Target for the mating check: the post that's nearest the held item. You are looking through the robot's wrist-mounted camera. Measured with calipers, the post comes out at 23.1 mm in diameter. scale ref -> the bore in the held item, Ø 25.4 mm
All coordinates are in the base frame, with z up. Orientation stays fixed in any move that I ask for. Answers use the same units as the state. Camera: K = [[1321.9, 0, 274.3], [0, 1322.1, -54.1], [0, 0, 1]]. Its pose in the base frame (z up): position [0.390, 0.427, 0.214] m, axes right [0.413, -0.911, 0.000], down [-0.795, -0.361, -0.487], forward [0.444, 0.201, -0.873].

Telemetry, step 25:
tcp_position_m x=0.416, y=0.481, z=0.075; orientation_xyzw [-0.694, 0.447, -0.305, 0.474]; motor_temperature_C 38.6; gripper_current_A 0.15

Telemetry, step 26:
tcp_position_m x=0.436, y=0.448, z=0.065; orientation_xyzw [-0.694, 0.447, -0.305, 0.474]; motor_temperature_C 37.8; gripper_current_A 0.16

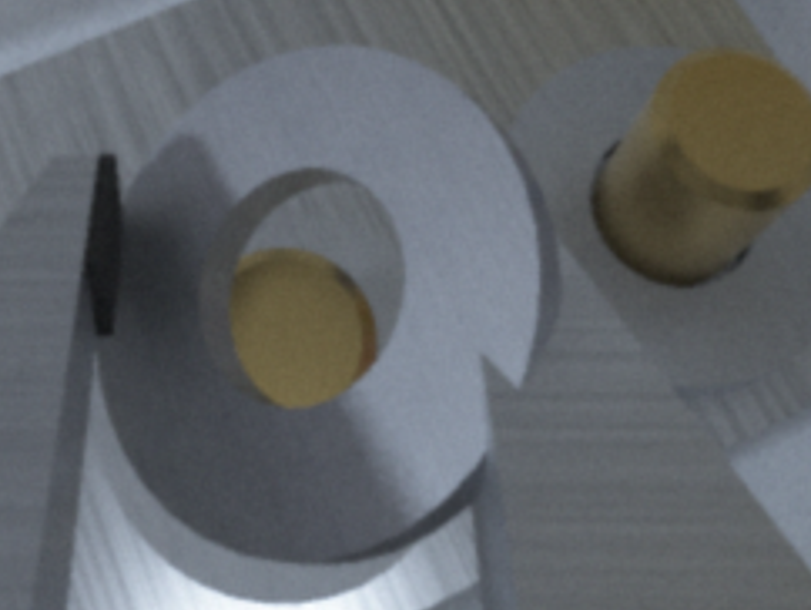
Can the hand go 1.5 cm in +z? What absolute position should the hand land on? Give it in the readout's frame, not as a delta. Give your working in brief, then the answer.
Now at x=0.436, y=0.448, z=0.065
Move by x=0.000, y=0.000, z=0.015
x: 0.436 + 0.000 = 0.436
y: 0.448 + 0.000 = 0.448
z: 0.065 + 0.015 = 0.080
Final answer: x=0.436, y=0.448, z=0.080

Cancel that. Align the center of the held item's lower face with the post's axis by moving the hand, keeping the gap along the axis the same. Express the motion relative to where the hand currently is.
x=-0.003, y=0.004, z=0.000
